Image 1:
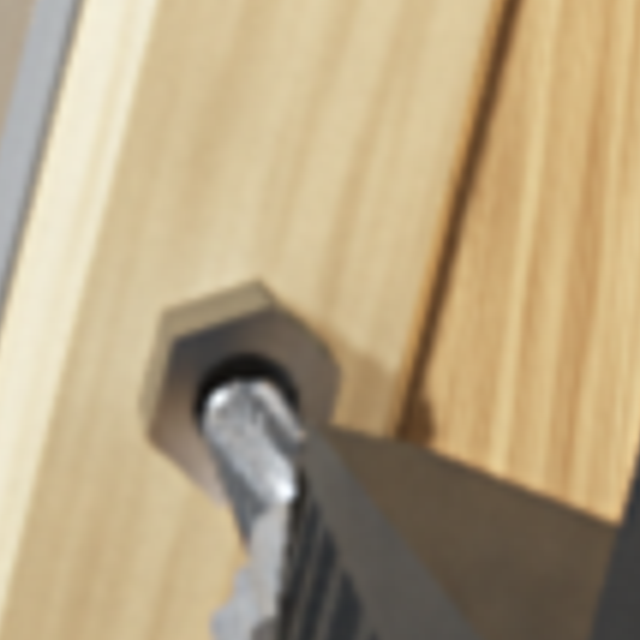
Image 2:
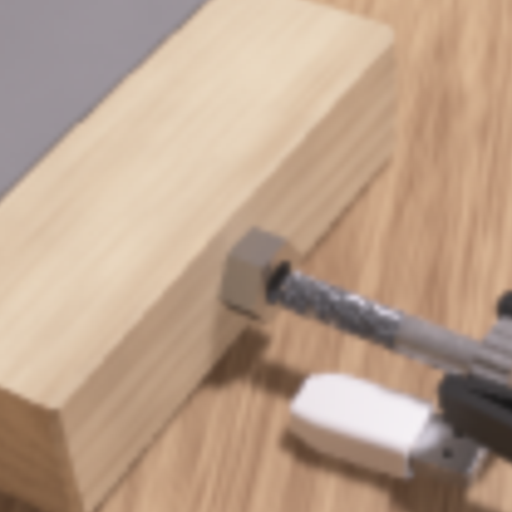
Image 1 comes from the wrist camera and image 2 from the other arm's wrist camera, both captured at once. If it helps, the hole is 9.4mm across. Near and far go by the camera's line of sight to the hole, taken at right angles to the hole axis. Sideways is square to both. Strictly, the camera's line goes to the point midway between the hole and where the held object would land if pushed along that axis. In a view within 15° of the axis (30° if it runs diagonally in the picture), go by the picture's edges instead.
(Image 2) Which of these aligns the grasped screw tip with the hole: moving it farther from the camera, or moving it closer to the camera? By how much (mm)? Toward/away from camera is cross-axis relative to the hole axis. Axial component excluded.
0 mm
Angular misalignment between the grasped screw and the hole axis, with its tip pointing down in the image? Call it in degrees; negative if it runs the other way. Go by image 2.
0
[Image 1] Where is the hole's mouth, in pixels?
(246, 406)
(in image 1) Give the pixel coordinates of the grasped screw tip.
(249, 425)
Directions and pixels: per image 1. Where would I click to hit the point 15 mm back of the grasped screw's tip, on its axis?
(278, 494)
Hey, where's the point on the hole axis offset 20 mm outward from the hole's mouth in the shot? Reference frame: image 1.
(285, 496)
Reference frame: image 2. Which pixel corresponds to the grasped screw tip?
(289, 289)
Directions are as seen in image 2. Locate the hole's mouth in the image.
(278, 282)
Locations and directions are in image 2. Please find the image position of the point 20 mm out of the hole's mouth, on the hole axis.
(368, 317)
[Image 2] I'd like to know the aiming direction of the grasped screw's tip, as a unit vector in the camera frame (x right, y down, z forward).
[-0.89, -0.34, 0.30]
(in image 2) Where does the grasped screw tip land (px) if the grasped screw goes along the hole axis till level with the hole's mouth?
(276, 284)
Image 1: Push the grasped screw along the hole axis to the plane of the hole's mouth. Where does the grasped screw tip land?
(243, 414)
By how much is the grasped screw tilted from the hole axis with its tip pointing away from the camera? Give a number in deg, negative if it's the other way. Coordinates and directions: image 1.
0
